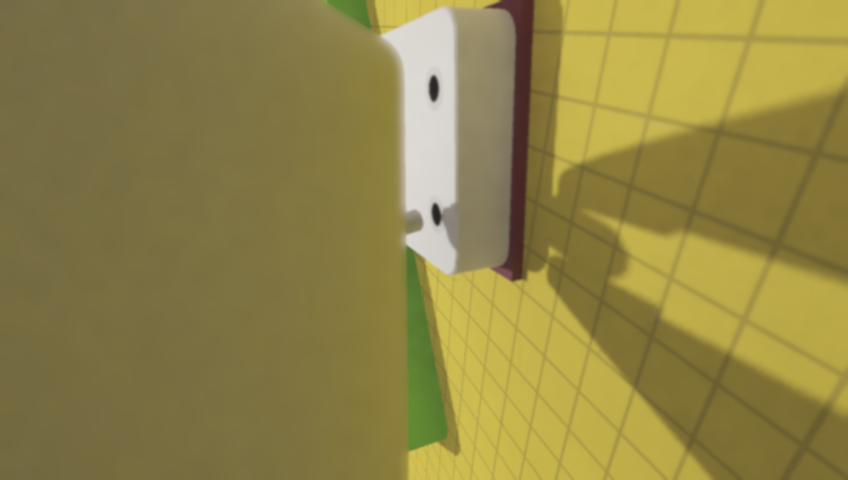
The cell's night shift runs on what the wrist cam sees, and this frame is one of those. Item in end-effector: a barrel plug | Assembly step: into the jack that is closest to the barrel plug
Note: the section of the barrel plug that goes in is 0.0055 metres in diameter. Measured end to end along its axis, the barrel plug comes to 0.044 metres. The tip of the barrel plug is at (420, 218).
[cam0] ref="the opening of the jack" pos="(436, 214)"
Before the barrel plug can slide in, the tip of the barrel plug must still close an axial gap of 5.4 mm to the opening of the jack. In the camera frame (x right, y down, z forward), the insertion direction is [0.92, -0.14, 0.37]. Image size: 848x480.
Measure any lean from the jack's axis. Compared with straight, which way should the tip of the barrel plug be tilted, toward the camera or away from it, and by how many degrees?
Away from the camera, 9.0°

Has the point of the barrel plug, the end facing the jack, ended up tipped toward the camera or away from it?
Toward the camera

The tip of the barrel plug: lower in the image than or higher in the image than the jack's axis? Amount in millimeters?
0.6 mm lower

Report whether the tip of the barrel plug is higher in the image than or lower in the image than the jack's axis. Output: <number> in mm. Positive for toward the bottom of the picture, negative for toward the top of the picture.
0.6

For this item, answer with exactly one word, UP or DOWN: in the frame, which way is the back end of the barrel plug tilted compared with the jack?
DOWN

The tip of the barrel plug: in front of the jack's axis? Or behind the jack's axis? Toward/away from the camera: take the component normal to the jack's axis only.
In front

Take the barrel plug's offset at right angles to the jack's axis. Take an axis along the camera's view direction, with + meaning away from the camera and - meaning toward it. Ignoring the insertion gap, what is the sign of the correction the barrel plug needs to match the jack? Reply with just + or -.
+
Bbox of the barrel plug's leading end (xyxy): [418, 211, 423, 226]
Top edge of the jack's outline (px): (434, 202)
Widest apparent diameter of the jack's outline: 24 px
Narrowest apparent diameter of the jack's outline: 10 px
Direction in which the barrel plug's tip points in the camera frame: [0.93, -0.30, 0.21]
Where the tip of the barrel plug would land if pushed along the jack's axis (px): (440, 216)
